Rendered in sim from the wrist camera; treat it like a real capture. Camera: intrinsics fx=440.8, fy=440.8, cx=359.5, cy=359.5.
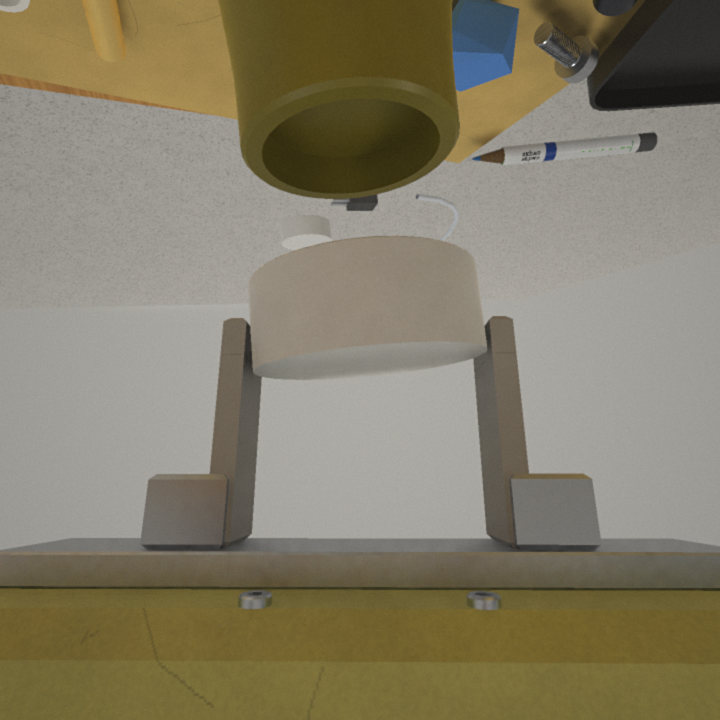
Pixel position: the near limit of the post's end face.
(344, 87)
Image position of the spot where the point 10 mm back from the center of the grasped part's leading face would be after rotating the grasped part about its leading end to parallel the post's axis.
(366, 326)
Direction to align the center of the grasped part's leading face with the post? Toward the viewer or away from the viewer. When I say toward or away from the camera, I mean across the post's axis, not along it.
toward
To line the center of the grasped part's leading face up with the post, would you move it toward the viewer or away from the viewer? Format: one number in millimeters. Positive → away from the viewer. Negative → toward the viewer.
-9
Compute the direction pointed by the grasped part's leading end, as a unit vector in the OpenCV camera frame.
[-0.09, -0.99, 0.14]
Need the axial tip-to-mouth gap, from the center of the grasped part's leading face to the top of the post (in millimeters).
25
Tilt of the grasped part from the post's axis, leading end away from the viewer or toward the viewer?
away
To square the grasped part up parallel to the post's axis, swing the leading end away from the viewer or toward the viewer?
toward
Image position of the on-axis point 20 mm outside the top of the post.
(360, 248)
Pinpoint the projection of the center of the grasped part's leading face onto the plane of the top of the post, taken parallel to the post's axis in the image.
(351, 175)
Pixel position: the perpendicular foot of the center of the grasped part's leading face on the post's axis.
(363, 272)
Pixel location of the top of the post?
(351, 155)
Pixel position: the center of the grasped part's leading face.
(362, 282)
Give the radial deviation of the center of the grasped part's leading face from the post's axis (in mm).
9
